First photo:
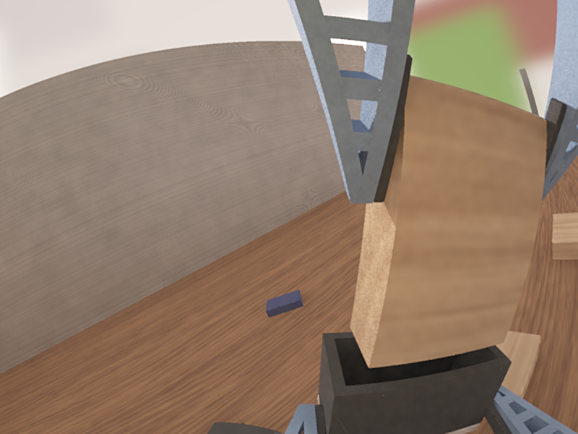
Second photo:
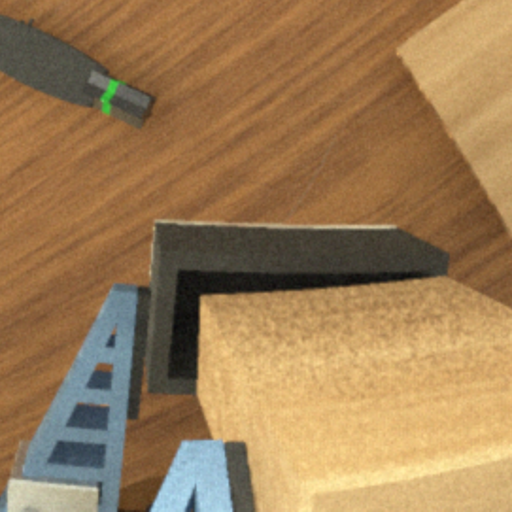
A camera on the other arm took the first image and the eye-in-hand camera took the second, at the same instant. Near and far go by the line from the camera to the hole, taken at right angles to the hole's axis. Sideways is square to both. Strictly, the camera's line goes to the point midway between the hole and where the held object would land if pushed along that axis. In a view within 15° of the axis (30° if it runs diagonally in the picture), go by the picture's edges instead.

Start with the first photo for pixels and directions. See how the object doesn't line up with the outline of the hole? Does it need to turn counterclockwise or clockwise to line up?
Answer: clockwise
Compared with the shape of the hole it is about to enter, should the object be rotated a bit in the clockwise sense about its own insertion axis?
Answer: Yes
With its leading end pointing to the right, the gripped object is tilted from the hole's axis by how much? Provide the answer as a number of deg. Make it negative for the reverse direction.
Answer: -2
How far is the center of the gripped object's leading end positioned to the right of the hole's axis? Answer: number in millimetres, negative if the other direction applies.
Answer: +2
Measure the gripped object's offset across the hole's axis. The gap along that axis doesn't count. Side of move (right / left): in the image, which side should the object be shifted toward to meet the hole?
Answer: Left
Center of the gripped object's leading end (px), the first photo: (430, 340)
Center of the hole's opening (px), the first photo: (418, 351)
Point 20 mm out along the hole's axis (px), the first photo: (433, 283)
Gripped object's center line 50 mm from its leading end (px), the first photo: (466, 137)
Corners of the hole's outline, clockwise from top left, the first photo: (334, 338), (465, 323), (498, 358), (345, 386)
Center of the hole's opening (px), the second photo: (304, 328)
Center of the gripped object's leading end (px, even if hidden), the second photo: (325, 336)
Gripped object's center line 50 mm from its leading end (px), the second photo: (471, 484)
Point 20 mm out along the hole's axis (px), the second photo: (336, 372)
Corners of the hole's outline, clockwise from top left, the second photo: (177, 269), (432, 270), (417, 375), (167, 378)
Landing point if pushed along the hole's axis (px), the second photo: (319, 329)
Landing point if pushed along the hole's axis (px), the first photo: (427, 351)
